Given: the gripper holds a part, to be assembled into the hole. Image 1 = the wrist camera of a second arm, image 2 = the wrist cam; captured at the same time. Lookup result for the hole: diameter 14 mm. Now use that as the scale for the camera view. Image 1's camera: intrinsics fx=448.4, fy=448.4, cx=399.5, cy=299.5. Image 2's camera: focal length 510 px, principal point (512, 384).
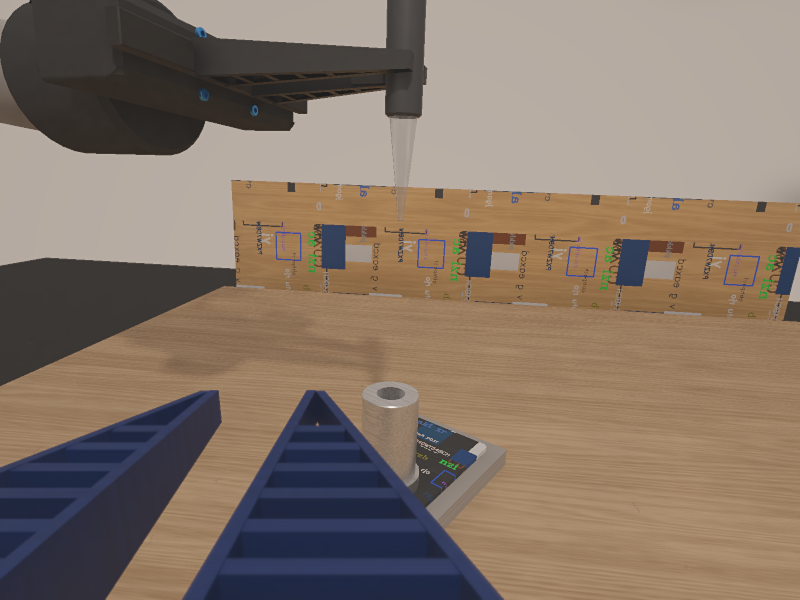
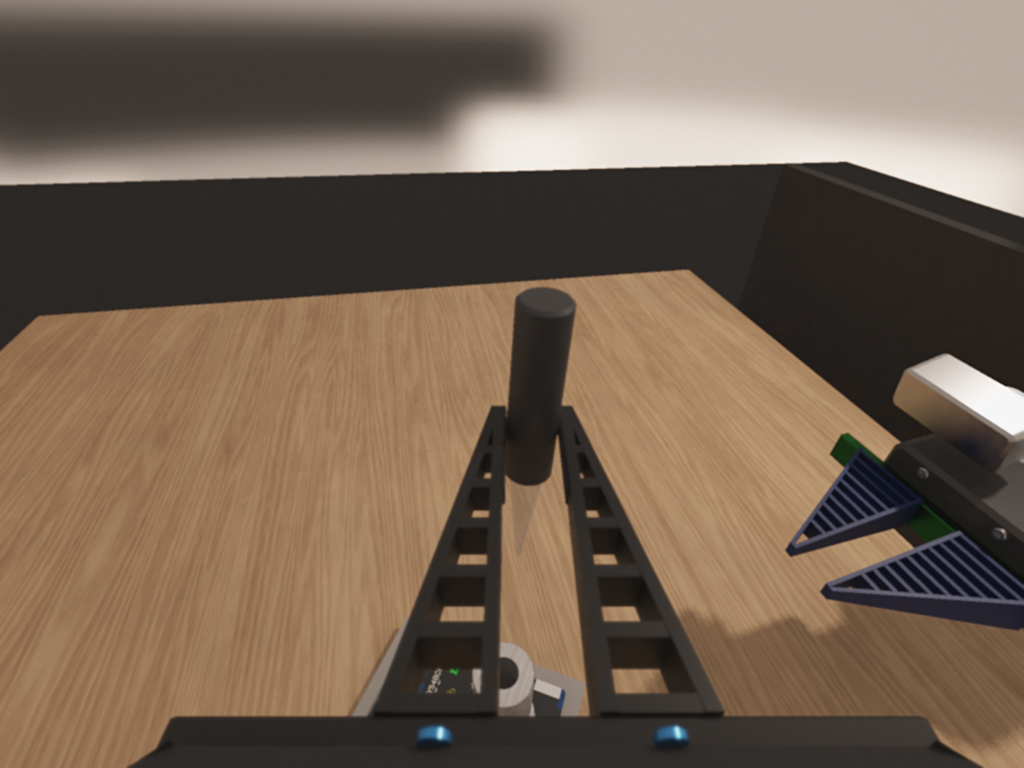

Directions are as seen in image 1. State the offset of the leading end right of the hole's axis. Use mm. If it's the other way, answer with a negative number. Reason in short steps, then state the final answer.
Leading end at (400, 220), hole at (390, 393)
Gap along the axis ≈ 83.2 mm
Pushed straight in, it lands at (393, 397)
Its miss has a component of 2.9 px right
Scale that way ≈ 2.08 px/mm
Offset = 2.9 / 2.08 = 1.4 mm
Final answer: 1.4
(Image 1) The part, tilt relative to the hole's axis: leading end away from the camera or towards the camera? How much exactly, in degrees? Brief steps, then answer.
Leading end at (400, 220)
50 mm back along its center line: (404, 94)
If it were straight, that would be at (405, 94)
The difference has a component of 0.8 px towards the camera
At about 0.49 px/mm, that's 0.8 / 0.49 = 1.6 mm
Its back end leans asin(1.6 / 50) = 2° that way, so its leading end points away from the camera
Final answer: 2° away
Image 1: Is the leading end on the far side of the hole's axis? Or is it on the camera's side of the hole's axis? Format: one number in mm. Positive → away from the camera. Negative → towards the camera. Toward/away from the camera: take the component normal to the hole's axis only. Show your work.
Image 1: leading end at (400, 220), hole at (390, 393)
Image 2: leading end at (518, 552), hole at (503, 672)
Let g be the gap along the axis, d the offset away from image 1's camera, and s the offset to the right in image 1
s ≈ 1.4 mm
In image 1 it looks 72.7 mm out along the axis: 0.9 g + 0.44 d = 72.7
In image 2 it looks 3.8 mm across the axis (right is positive): -0.94 d - 0.33 s = 3.8
Solving: g = 83.0 mm, d = -4.5 mm
Final answer: -4.5
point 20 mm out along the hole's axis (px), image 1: (392, 354)
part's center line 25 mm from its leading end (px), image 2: (523, 505)
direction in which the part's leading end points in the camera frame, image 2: [-0.06, 0.81, 0.59]
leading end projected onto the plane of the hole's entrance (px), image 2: (512, 666)
